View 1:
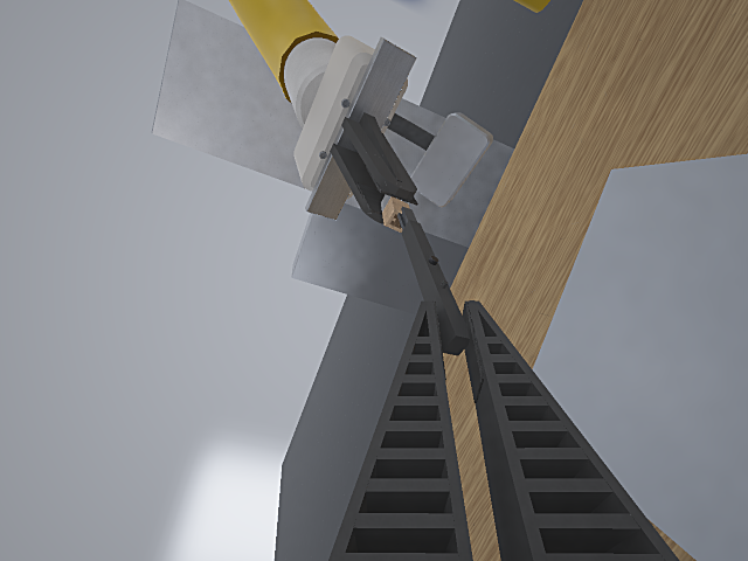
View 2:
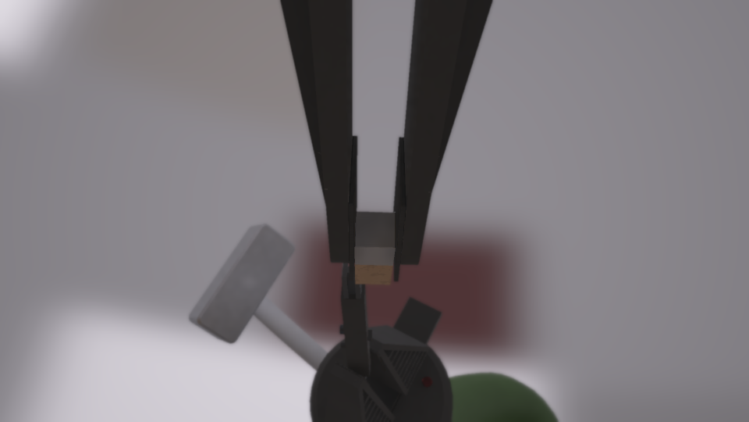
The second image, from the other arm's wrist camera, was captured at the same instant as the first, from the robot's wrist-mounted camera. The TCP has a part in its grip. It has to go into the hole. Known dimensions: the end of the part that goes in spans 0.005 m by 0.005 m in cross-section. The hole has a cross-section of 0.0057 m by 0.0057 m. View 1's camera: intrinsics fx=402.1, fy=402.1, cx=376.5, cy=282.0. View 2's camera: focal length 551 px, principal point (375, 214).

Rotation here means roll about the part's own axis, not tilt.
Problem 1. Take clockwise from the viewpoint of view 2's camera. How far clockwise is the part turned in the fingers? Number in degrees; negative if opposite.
-27
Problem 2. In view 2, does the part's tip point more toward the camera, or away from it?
Toward
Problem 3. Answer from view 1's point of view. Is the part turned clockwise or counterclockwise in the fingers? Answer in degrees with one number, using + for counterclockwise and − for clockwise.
-27
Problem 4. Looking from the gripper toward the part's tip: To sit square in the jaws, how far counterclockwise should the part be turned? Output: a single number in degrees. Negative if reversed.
27
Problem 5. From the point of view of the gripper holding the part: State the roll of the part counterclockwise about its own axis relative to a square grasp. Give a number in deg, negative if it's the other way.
-27
